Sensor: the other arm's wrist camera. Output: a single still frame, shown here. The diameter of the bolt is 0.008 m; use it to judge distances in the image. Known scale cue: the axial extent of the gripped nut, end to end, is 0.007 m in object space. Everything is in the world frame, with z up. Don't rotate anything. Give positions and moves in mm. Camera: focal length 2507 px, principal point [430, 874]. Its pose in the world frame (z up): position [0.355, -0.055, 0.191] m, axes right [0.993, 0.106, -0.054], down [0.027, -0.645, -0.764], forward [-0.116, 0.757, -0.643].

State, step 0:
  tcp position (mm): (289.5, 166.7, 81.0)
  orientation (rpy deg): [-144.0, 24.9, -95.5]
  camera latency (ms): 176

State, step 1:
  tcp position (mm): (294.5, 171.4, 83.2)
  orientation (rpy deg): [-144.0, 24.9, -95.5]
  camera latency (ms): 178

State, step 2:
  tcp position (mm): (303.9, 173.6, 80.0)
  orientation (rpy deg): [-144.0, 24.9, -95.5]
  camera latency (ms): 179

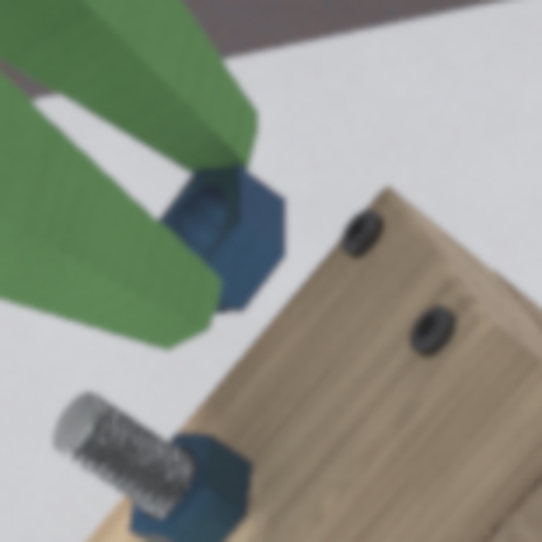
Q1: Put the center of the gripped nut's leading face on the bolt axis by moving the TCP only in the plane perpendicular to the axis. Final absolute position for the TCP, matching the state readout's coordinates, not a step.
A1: (281.8, 174.5, 61.7)
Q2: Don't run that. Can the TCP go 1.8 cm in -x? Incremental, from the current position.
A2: (-18.0, 0.0, 0.0)
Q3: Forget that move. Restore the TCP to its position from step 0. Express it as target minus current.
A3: (-14.4, -6.9, 1.0)
